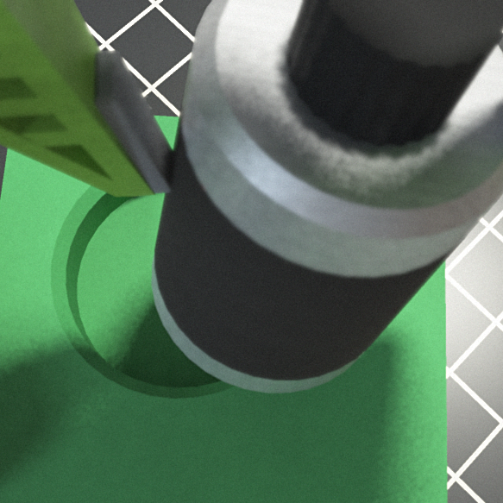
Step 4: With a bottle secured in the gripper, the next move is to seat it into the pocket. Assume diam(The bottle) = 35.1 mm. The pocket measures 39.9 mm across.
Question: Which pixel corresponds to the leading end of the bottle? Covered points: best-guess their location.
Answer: [268, 285]
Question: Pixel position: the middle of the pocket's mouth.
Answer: [183, 268]
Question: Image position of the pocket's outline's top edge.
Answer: [189, 159]
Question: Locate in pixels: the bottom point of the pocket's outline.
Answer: [177, 385]
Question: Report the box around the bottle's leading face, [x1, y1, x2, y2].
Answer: [164, 196, 365, 383]
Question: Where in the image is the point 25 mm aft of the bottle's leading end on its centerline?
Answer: [307, 204]
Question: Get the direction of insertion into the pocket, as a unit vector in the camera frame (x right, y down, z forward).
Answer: [-0.08, 0.27, 0.96]
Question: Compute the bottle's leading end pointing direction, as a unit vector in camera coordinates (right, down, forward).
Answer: [-0.27, 0.43, 0.86]
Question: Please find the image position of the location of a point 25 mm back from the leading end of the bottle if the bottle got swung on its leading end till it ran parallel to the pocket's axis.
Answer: [269, 235]
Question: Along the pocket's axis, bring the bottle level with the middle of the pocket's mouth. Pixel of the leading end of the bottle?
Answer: [268, 307]
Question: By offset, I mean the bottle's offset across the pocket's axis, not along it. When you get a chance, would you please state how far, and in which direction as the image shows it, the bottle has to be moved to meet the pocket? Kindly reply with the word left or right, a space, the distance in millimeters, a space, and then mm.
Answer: left 14 mm
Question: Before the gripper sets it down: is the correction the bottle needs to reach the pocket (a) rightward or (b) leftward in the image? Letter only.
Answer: b
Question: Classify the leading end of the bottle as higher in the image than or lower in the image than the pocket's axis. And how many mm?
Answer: 6 mm lower
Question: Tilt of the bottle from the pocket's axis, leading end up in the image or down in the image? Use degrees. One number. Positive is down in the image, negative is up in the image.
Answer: 10
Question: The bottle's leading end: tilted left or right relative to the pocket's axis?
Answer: left
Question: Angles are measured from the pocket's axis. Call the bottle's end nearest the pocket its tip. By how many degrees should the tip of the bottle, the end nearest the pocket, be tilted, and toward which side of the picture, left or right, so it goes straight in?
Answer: 11° to the right
